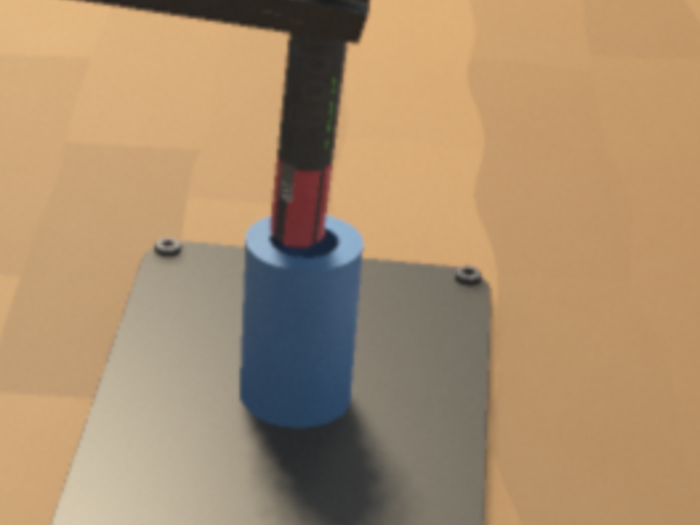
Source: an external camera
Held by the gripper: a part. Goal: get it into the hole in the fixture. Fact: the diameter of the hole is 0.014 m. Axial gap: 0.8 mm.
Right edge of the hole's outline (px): [339, 242]
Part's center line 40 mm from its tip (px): [315, 63]
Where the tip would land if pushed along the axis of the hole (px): [296, 237]
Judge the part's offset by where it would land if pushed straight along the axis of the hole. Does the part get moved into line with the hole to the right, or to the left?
right
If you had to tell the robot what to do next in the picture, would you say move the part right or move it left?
I'd say move it right.
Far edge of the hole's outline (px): [305, 223]
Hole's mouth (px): [304, 240]
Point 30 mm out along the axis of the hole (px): [312, 102]
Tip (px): [296, 234]
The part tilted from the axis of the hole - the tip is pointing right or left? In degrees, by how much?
Left, 2°
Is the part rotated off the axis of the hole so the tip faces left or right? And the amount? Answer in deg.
Left, 2°
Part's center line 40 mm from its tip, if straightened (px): [307, 47]
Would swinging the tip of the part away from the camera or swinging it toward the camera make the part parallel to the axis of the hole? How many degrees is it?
Toward, 8°
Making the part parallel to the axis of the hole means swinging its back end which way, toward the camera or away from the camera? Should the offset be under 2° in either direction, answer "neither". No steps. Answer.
Away
